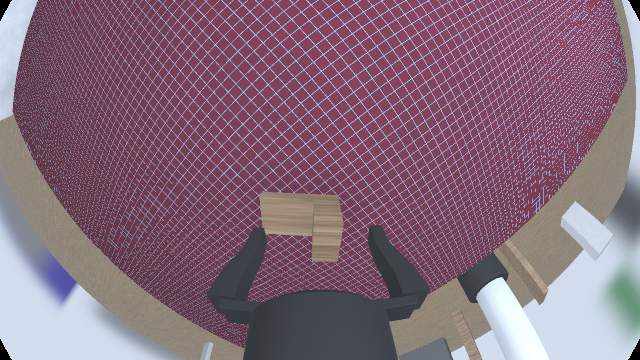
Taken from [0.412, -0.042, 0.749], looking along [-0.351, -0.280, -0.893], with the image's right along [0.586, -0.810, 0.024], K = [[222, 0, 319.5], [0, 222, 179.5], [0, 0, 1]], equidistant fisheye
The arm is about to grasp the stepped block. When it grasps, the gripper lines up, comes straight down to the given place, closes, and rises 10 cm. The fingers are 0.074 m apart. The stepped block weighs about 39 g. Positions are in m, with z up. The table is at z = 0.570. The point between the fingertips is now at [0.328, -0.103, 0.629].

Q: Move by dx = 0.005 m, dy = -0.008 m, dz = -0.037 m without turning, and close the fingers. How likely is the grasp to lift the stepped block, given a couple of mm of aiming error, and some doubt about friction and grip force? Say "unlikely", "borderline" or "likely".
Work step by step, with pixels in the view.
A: Open fingertips: [284, 207] and [370, 205]
Their height above the table: 0.022 m
Way in: clear.
The fingers overlap it by 0.022 m from their tips.
Width at the pads: 0.022 m
Once gripped, the pads press on it head-on.
Weight: about 39 g
Center of mass: [312, 223], 0.023 m horizontally from the middle of where it's gripped
The pads can hold that.
Answer: likely
